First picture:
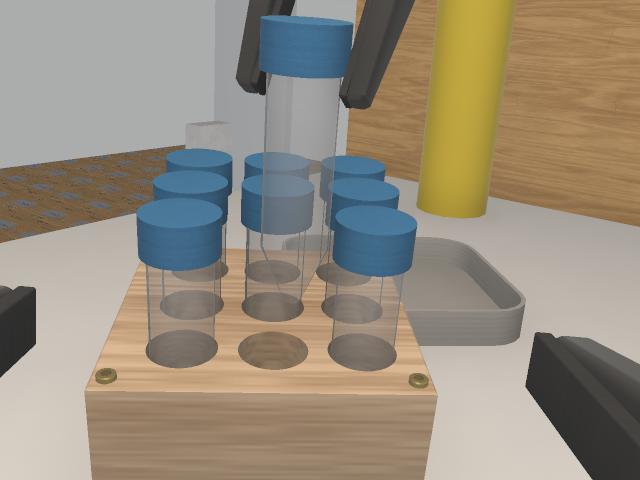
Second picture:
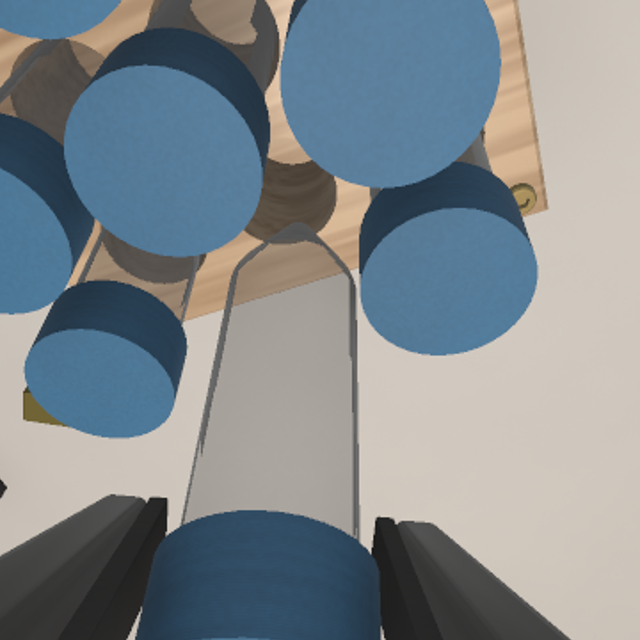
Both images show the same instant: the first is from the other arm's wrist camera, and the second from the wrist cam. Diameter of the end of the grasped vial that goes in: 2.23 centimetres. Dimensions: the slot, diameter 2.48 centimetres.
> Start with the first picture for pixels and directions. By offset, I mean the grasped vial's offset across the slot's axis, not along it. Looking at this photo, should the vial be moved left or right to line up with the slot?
It should be moved left.
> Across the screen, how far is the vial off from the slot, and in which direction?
5 mm to the right
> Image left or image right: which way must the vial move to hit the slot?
Image left
